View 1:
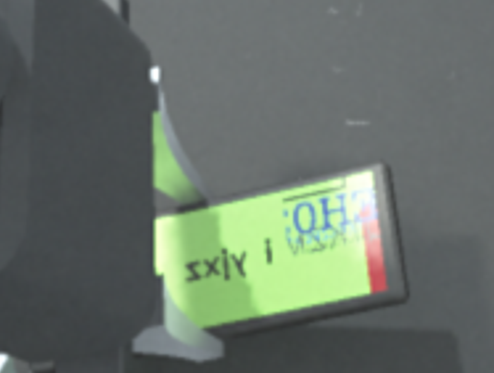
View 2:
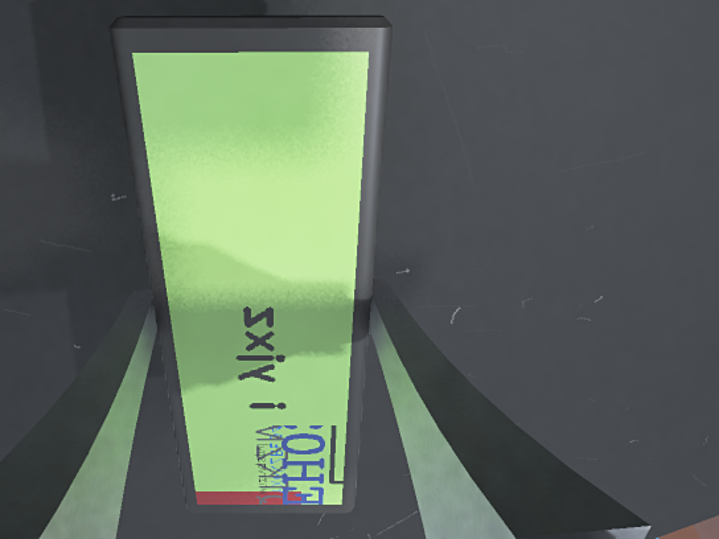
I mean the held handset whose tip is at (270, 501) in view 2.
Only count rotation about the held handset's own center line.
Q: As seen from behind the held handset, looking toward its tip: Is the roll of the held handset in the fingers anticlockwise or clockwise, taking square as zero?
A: Clockwise
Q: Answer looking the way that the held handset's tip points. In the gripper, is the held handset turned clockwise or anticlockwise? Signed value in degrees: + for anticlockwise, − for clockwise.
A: -4.9
